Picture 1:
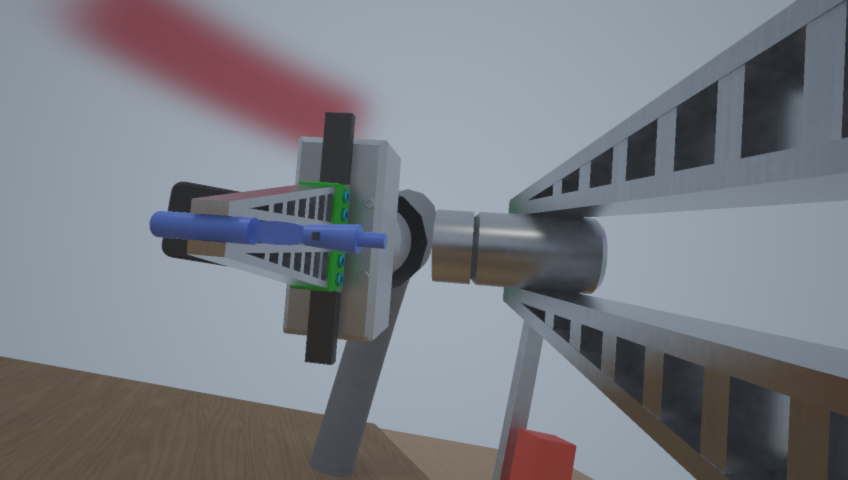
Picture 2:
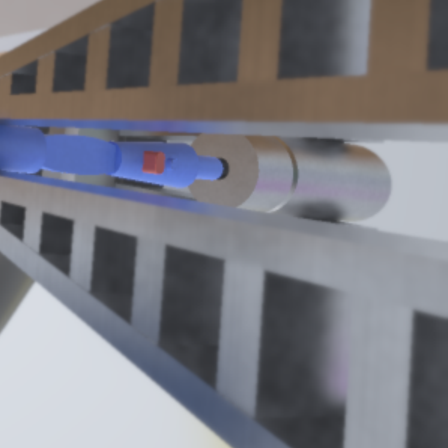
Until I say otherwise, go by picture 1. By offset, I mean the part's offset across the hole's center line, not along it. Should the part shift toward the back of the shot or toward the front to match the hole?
Toward the front
